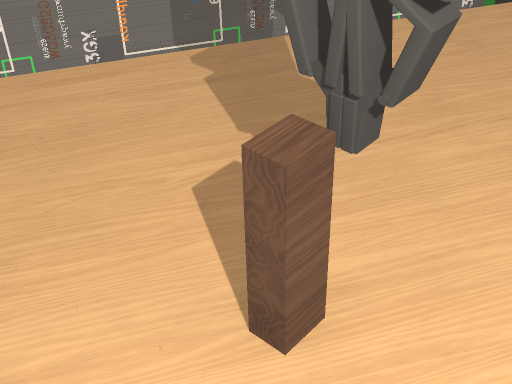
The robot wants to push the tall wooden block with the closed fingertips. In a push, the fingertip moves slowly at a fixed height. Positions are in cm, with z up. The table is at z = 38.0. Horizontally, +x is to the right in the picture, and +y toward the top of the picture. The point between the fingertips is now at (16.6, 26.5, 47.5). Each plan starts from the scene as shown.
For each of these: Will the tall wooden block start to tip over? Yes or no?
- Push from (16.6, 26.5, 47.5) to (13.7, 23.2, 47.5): Yes
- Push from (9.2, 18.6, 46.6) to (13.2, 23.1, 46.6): Yes
